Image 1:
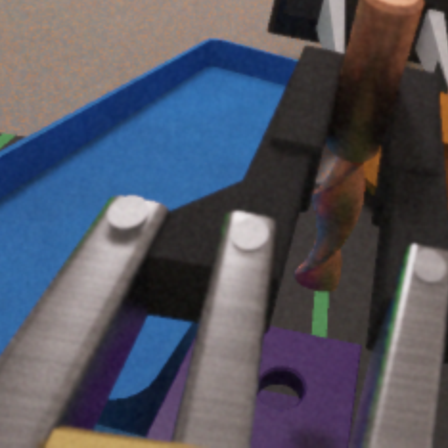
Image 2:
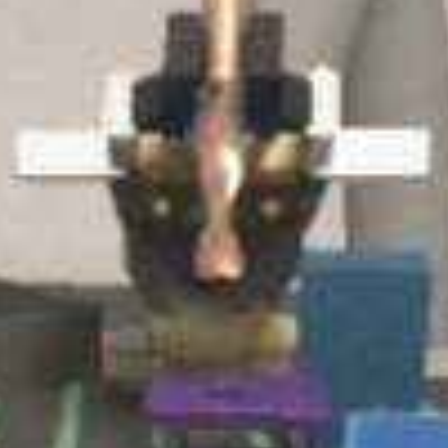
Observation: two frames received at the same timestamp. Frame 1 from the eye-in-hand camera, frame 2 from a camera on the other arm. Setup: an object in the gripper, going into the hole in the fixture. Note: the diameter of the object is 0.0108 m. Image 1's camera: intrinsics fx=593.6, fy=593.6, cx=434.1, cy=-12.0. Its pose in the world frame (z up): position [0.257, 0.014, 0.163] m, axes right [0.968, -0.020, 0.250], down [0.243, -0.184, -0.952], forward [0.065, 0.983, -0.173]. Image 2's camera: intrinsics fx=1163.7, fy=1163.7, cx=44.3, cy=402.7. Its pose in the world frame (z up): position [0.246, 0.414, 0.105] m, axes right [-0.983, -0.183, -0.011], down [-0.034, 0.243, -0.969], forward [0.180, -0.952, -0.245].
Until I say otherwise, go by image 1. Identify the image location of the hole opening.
(281, 387)
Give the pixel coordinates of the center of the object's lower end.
(315, 280)
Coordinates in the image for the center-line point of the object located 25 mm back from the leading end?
(334, 210)
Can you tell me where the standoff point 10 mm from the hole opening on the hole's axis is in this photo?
(290, 351)
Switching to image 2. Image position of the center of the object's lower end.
(218, 276)
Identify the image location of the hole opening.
(223, 391)
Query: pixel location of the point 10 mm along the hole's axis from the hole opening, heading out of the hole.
(224, 350)
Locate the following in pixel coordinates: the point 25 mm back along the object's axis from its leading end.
(221, 172)
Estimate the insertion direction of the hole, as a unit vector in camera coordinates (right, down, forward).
[0.01, 0.97, 0.25]
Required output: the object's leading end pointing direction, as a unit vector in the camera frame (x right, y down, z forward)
[-0.03, 1.00, -0.08]
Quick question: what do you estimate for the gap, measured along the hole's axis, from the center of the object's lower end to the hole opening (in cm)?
2.8
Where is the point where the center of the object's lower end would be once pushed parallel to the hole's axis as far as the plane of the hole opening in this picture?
(215, 392)
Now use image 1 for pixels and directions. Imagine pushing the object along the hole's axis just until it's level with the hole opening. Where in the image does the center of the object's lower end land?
(290, 381)
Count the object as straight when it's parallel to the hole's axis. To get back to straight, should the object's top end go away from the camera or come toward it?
Away
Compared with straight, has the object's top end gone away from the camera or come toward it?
Toward
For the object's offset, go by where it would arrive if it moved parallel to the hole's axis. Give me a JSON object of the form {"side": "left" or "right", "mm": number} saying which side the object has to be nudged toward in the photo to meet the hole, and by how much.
{"side": "left", "mm": 2}
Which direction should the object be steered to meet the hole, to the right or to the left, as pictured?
It should be steered to the left.
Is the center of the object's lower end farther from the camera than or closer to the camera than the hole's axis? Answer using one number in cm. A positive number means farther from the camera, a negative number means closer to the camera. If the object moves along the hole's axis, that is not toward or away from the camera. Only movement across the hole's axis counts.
0.2
